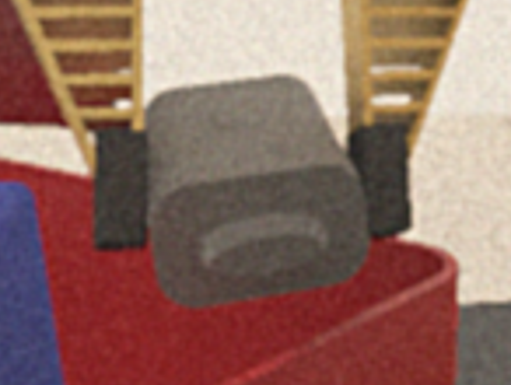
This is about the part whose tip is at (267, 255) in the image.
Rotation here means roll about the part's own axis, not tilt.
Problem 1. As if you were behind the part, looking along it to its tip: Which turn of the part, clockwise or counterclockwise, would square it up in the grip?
counterclockwise
